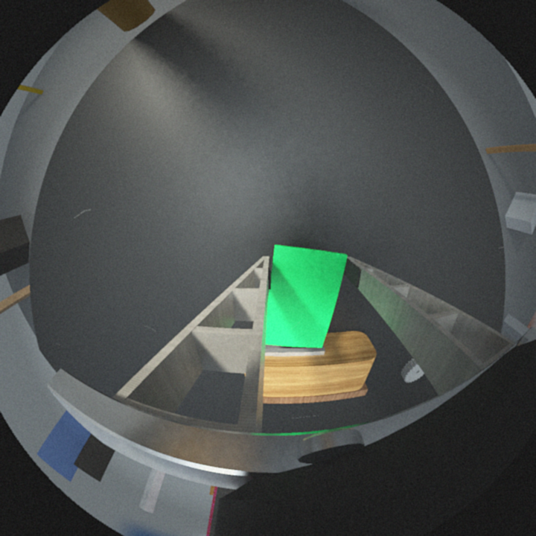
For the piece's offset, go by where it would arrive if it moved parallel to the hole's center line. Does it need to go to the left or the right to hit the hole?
left
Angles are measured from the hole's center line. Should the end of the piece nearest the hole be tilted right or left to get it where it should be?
right
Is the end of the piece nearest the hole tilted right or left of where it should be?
left
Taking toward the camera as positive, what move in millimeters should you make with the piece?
-13.9 mm
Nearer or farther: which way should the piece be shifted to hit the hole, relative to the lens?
Farther
